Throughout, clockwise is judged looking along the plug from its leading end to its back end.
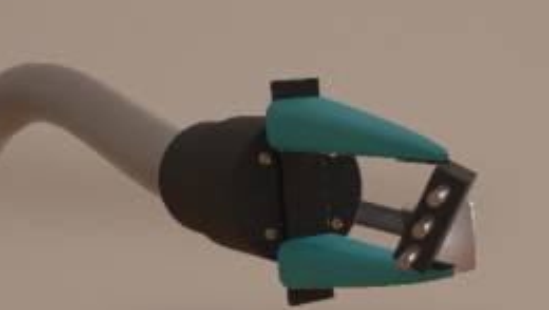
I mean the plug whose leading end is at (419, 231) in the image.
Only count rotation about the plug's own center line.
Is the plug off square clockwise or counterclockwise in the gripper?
clockwise
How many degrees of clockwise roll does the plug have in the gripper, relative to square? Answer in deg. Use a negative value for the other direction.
29
